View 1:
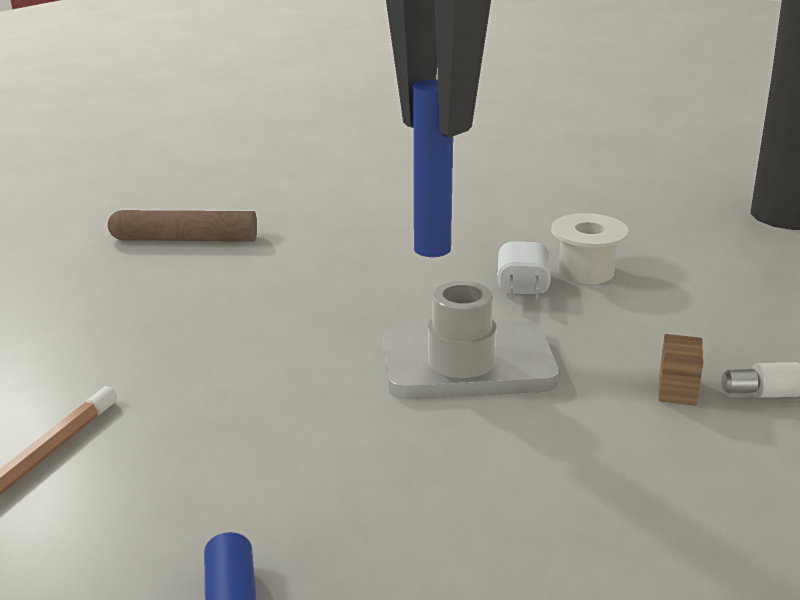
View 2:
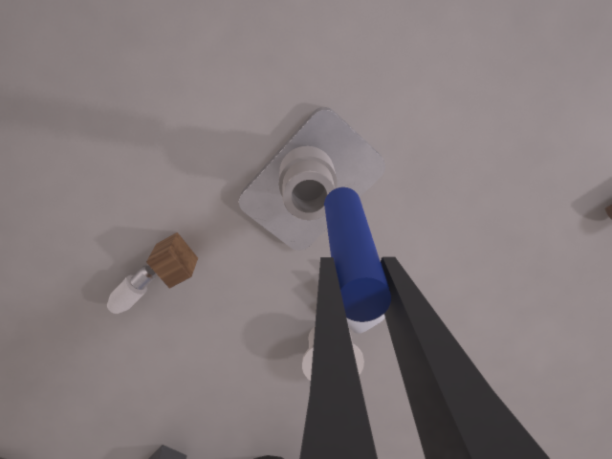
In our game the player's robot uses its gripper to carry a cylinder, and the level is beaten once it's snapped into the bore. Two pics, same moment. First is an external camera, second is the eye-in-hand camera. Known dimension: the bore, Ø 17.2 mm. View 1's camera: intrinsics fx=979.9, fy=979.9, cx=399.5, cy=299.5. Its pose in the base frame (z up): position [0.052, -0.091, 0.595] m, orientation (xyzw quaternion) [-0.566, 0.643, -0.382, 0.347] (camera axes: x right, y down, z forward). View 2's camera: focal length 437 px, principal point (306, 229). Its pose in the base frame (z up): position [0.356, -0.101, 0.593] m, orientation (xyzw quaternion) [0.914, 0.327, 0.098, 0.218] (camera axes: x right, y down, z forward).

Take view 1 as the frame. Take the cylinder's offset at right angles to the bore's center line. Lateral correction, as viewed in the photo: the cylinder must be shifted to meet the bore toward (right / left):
Right
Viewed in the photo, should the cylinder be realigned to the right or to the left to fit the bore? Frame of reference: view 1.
Right
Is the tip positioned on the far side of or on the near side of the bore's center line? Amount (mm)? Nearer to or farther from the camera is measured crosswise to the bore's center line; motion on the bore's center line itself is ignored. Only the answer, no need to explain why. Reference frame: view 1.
far side, 6 mm
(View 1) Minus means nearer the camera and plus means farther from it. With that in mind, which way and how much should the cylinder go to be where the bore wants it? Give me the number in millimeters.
-6 mm
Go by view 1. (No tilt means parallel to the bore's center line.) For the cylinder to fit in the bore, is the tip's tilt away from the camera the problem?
Yes
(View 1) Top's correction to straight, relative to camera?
1.5° away from the camera.
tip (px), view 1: (432, 248)
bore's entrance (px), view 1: (462, 294)
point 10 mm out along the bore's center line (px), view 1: (463, 272)
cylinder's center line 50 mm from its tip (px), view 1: (433, 135)
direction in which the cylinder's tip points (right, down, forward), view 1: [0.01, 0.87, 0.49]
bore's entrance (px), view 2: (309, 196)
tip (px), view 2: (342, 204)
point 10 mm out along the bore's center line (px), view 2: (310, 205)
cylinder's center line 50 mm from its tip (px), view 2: (355, 263)
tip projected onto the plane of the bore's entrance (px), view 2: (338, 188)
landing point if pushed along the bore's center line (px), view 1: (432, 287)
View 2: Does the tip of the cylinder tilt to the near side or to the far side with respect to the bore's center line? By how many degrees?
far side, 1.1°
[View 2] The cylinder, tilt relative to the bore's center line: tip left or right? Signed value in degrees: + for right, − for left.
1.1
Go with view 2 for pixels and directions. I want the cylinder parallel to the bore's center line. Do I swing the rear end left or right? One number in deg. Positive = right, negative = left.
1.1
